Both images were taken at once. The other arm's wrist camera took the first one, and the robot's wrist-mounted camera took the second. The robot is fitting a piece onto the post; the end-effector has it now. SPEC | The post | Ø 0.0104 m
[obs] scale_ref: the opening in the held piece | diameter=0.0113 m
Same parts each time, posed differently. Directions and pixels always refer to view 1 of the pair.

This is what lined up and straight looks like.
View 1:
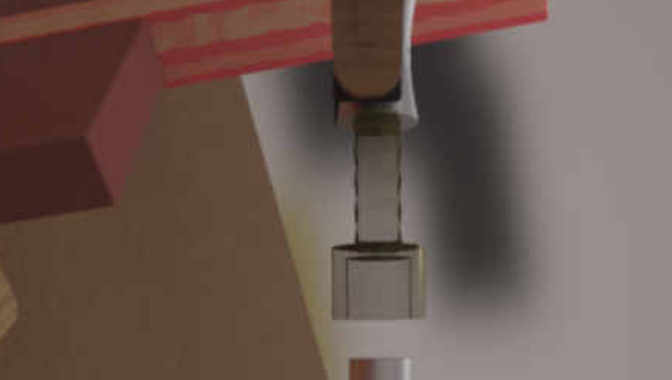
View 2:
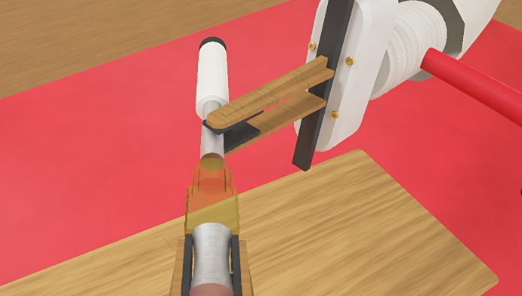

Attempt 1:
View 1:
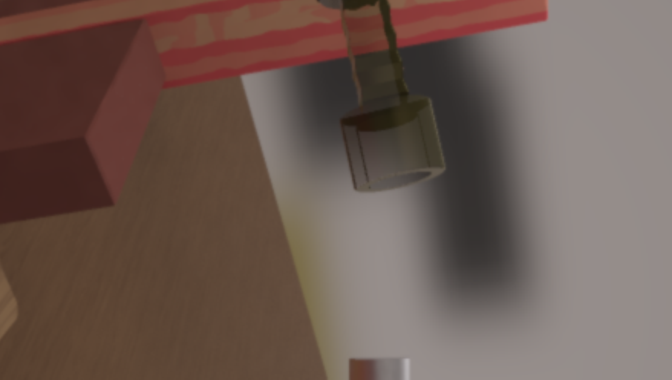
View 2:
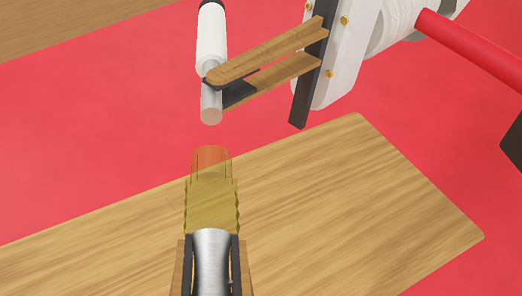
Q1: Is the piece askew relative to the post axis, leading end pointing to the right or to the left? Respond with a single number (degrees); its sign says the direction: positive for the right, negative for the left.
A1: 12

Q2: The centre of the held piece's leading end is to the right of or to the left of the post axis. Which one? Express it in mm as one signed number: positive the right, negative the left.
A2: 3.9

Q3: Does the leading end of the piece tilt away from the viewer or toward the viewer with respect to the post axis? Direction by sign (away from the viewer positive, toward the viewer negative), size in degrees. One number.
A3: 1

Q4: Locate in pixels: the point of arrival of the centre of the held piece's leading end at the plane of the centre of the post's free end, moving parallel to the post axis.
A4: [401, 358]

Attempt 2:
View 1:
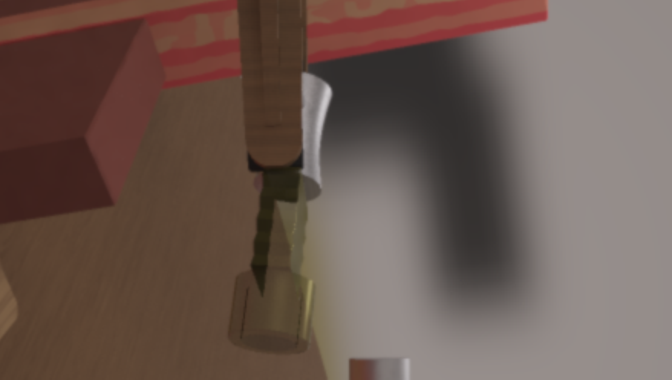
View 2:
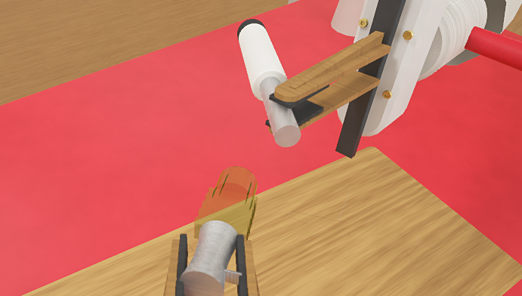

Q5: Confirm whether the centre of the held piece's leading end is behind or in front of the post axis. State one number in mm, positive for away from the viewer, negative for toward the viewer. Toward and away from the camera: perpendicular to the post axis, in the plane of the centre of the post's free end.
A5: 19.5

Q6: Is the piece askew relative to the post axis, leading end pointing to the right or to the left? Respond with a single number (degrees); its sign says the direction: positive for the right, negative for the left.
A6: -6

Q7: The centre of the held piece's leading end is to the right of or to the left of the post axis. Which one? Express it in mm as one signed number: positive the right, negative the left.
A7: -20.4

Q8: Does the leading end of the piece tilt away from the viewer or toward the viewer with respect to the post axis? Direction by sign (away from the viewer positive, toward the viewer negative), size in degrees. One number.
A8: -17

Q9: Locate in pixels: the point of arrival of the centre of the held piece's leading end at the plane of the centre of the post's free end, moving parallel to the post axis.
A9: [268, 356]

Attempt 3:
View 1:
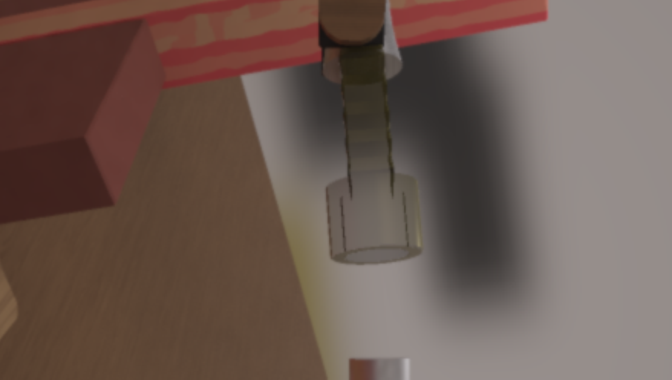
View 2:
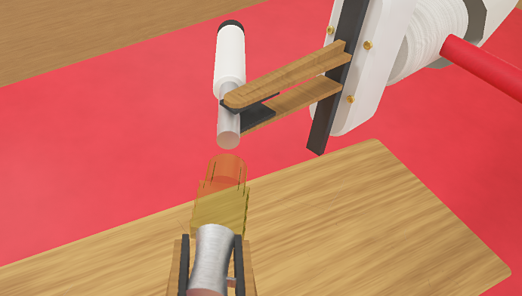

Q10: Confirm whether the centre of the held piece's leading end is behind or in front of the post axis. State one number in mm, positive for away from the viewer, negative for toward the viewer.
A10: -0.1

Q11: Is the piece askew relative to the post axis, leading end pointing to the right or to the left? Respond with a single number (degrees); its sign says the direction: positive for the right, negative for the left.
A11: 4

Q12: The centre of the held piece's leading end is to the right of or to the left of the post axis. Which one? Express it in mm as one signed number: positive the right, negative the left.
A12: -0.2

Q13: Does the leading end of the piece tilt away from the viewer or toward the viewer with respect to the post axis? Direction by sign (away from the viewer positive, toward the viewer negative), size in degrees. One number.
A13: -6

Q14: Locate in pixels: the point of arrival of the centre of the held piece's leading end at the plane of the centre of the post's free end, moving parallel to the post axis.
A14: [377, 358]

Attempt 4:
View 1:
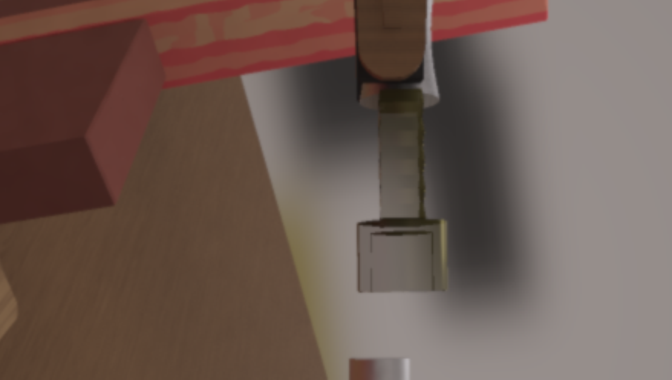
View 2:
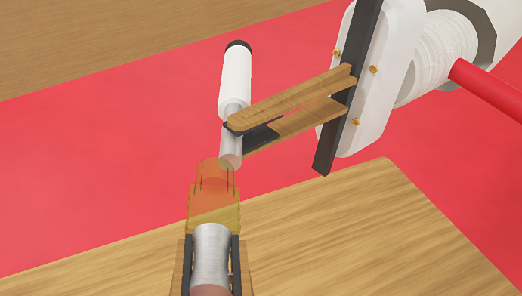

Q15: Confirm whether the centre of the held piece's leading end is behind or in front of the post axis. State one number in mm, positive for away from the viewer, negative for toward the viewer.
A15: 6.0

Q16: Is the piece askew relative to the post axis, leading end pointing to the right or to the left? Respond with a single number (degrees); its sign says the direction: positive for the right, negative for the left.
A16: 0

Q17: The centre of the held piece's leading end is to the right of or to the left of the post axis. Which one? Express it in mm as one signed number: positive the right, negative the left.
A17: 4.2

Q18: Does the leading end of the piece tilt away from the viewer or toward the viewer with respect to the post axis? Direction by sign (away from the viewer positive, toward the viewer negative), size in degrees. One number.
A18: 3

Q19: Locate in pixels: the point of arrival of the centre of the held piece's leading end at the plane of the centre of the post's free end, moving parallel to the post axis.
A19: [403, 357]
